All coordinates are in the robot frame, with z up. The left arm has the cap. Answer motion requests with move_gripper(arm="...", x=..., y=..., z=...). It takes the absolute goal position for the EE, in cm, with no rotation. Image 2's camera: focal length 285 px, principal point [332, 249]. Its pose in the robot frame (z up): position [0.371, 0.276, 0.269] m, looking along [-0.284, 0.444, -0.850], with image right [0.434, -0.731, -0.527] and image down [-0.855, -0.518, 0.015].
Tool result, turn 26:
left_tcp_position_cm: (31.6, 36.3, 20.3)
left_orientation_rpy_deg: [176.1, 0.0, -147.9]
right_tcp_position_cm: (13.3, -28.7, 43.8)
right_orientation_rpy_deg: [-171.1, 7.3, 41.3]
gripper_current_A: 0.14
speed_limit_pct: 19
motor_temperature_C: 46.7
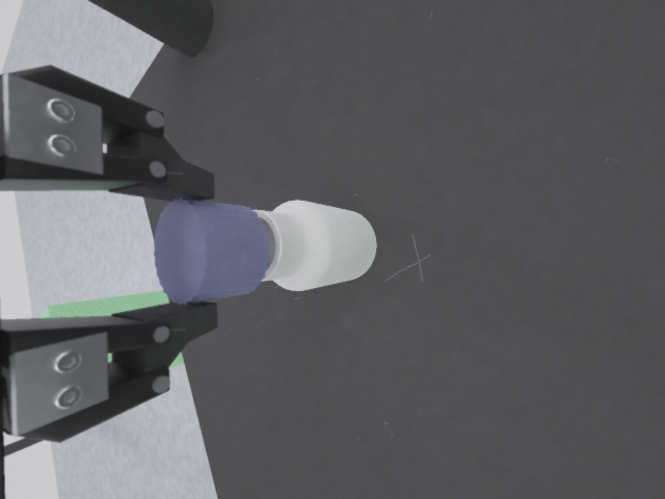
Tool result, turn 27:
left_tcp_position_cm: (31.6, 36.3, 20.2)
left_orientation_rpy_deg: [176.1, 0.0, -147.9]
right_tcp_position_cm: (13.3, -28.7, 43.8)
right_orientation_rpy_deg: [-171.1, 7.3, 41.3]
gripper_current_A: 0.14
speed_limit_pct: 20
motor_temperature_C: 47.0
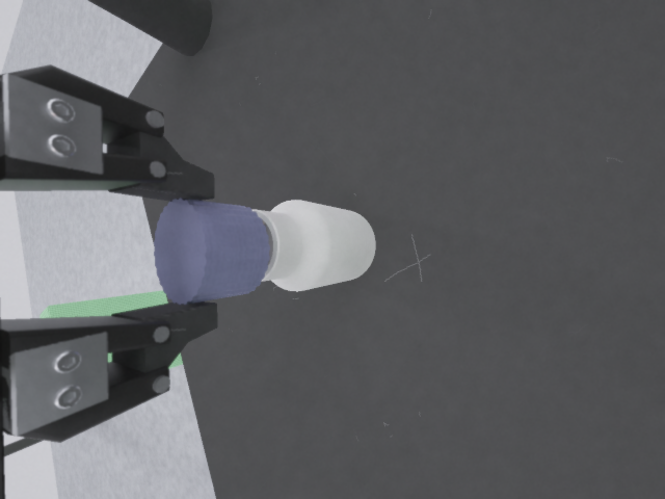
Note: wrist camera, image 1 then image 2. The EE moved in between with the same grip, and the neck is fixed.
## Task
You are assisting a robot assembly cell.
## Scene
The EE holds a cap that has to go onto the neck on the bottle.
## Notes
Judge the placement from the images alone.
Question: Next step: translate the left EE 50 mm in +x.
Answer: move_gripper(arm="left", x=36.6, y=36.3, z=20.2)
